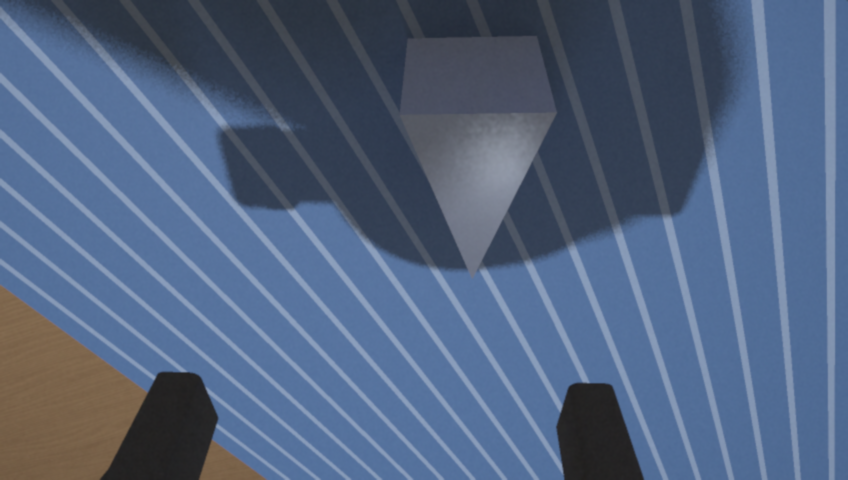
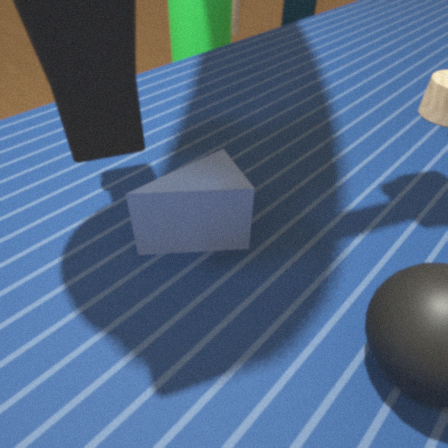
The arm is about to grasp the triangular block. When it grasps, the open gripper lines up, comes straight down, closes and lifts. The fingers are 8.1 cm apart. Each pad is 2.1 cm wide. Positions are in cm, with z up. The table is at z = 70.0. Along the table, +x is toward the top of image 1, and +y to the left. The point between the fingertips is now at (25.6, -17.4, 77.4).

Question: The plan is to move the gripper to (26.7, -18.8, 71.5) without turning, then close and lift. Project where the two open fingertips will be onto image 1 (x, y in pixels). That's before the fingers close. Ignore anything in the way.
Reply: (309, 199) and (588, 205)

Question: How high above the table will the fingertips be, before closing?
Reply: 1.5 cm

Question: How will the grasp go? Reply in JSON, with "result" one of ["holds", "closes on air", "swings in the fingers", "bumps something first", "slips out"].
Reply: {"result": "holds"}

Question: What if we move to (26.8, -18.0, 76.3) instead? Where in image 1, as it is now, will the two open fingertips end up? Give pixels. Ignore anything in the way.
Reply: (240, 327) and (590, 336)

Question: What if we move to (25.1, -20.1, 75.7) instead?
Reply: (340, 353) and (656, 362)

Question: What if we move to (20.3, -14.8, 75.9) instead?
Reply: (185, 447) and (445, 454)
